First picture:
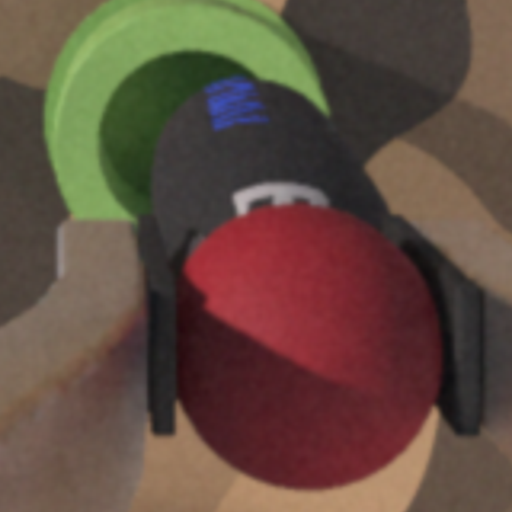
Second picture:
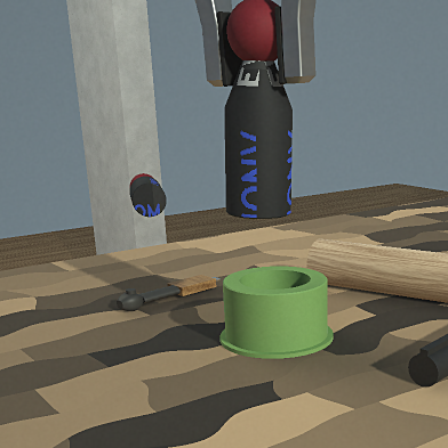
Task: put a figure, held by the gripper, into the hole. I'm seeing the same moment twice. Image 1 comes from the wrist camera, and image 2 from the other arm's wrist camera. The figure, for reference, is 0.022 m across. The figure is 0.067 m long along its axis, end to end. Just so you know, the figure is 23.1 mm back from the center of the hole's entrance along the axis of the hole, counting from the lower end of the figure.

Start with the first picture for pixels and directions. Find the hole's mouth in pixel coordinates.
[192, 144]
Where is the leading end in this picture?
[249, 173]
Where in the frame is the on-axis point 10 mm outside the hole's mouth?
[197, 159]
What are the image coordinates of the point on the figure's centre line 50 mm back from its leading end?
[291, 312]
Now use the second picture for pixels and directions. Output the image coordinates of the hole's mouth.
[275, 279]
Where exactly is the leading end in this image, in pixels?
[258, 212]
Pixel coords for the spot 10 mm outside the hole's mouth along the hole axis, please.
[274, 251]
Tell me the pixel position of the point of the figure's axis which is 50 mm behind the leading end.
[258, 55]
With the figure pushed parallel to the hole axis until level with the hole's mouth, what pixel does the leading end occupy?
[261, 278]
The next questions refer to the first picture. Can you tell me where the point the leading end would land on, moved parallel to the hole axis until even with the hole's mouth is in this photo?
[231, 137]
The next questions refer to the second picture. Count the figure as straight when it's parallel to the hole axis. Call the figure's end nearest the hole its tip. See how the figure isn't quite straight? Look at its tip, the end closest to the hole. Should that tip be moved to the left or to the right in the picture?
Right
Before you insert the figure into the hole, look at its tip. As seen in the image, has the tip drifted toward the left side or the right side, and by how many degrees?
The left side, 2 degrees
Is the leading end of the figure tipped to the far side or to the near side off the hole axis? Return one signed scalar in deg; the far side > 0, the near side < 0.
1
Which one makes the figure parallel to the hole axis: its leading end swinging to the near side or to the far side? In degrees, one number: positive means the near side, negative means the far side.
1
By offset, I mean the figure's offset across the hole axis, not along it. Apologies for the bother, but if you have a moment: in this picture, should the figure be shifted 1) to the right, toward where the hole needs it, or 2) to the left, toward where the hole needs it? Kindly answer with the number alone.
1
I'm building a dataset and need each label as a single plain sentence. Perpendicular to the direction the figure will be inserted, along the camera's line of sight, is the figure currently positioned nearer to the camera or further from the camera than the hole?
It is positioned further from the camera.
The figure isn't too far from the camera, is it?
Yes, it is.
